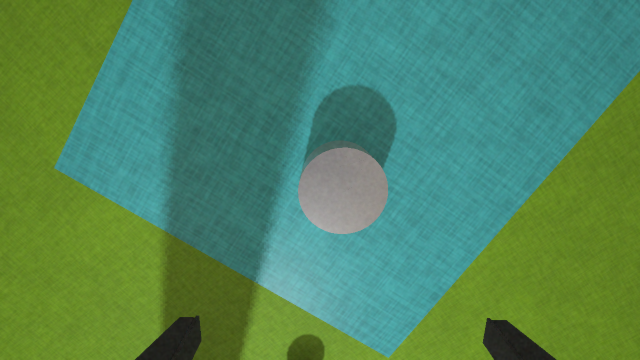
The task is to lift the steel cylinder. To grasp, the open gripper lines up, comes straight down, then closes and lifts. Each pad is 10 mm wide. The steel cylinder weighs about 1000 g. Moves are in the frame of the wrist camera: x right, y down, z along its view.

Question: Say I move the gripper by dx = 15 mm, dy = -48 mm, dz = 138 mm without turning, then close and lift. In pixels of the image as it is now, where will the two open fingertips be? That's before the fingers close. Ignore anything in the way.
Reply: (286, 183) and (410, 184)

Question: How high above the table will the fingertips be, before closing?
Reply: 15 mm

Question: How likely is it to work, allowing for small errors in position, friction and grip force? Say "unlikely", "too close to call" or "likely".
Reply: likely

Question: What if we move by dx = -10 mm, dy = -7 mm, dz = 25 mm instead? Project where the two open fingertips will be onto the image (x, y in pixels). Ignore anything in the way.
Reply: (198, 282) and (429, 285)

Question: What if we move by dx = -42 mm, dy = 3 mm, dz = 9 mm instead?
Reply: (96, 325) and (359, 327)

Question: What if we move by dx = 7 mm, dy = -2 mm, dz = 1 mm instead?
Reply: (222, 322) and (503, 324)

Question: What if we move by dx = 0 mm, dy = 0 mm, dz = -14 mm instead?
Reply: (183, 349) and (508, 352)

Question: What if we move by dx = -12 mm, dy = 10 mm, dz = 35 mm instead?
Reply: (204, 313) and (418, 315)

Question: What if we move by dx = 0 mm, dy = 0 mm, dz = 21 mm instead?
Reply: (220, 303) and (457, 305)
